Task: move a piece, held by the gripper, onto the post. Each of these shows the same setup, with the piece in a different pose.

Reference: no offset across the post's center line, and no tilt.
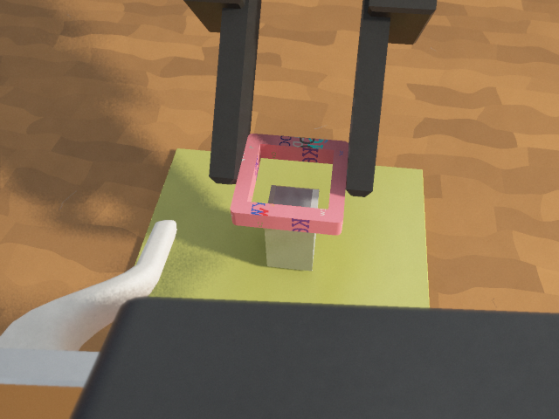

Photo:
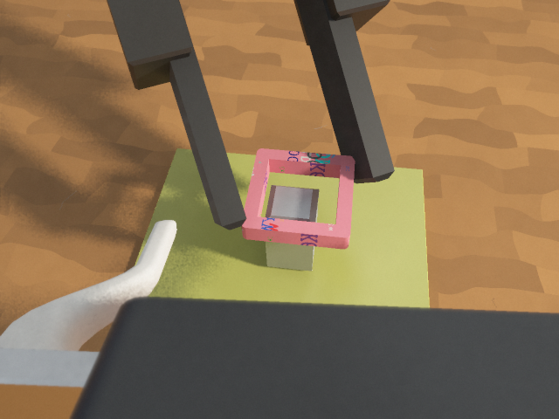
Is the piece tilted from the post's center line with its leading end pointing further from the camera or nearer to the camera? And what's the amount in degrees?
further, 1°
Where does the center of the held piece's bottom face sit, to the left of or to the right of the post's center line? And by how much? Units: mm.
right, 3 mm
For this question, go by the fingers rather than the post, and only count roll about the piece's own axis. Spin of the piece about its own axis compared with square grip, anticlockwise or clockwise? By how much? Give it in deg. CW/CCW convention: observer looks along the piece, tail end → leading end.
clockwise, 29°
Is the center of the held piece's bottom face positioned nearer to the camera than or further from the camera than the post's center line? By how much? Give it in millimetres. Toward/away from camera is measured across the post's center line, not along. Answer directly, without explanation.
0 mm
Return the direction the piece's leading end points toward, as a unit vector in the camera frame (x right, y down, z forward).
[0.02, 0.60, 0.80]

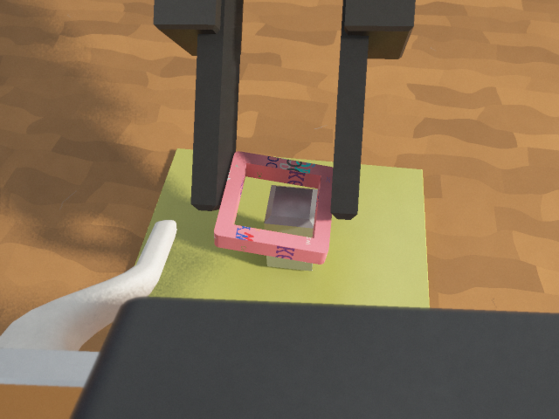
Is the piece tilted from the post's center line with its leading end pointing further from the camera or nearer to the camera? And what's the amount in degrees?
further, 1°
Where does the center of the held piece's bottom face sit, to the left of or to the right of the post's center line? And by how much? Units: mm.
left, 5 mm
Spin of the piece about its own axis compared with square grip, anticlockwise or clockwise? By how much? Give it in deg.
0°
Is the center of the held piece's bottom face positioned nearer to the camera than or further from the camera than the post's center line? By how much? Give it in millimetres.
nearer, 7 mm
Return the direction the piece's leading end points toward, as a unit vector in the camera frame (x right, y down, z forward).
[-0.10, 0.59, 0.80]

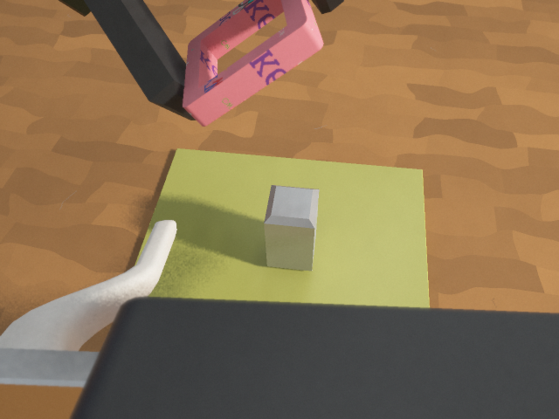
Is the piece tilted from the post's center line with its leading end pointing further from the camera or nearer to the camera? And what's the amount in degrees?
nearer, 6°
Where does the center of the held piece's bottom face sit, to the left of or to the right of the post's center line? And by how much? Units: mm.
left, 9 mm
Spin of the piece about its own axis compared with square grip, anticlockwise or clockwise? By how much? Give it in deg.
clockwise, 10°
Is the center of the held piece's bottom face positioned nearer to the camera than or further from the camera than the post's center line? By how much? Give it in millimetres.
further, 1 mm
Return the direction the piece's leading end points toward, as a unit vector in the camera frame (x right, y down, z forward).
[0.56, 0.56, 0.61]

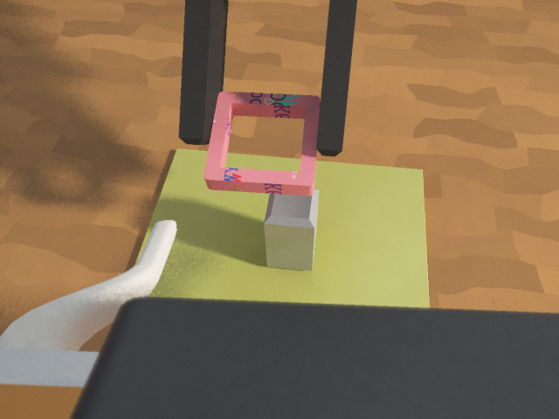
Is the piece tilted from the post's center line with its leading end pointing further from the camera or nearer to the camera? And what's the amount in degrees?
further, 11°
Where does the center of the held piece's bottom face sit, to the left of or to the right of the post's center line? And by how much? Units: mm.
left, 8 mm
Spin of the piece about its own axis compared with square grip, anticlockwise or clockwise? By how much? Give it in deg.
anticlockwise, 2°
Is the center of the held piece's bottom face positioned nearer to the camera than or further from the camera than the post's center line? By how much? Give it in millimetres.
further, 11 mm
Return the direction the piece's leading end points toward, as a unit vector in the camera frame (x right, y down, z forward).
[0.04, 0.44, 0.90]

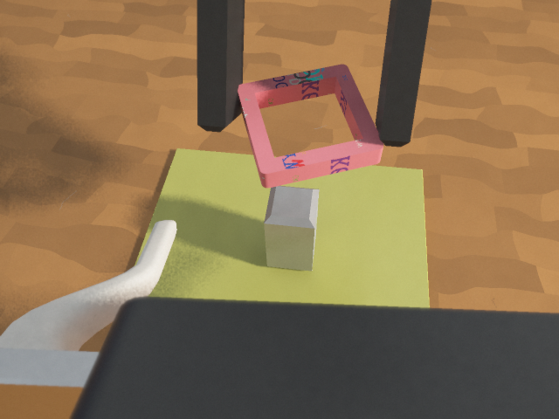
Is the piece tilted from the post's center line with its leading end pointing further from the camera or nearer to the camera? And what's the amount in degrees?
further, 5°
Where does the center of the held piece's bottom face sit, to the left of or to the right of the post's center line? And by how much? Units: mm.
right, 4 mm
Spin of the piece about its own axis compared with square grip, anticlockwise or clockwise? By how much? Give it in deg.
anticlockwise, 21°
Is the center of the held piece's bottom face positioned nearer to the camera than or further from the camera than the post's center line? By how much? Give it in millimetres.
further, 2 mm
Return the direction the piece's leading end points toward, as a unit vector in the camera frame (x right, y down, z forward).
[0.03, 0.53, 0.85]

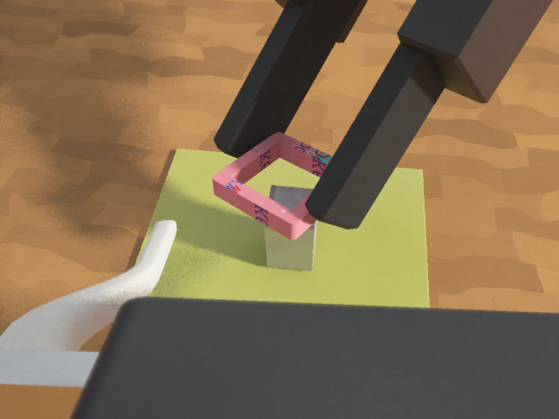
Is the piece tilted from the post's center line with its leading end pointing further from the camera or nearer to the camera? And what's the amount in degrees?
nearer, 10°
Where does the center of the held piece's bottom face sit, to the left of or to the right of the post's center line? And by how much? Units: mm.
left, 2 mm
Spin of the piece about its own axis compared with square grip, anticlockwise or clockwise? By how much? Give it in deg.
anticlockwise, 9°
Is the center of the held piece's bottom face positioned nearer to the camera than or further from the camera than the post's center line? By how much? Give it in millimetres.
further, 1 mm
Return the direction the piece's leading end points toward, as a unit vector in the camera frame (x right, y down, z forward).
[0.00, 0.73, 0.68]

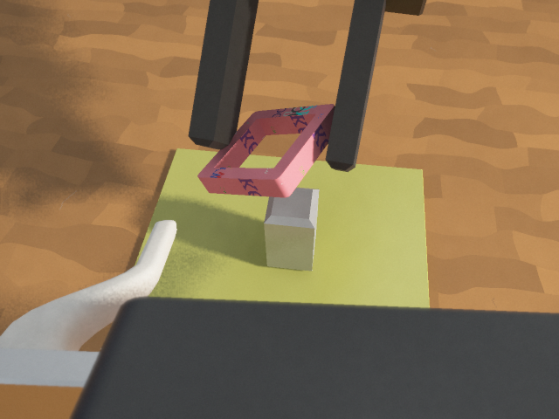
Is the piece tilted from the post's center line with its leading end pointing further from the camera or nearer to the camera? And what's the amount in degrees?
nearer, 15°
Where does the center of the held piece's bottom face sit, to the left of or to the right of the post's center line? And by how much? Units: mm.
left, 5 mm
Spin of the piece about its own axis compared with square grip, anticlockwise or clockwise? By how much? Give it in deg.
clockwise, 18°
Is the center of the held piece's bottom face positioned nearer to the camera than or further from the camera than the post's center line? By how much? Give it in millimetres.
further, 2 mm
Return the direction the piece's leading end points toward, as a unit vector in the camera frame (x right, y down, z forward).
[0.43, 0.71, 0.55]
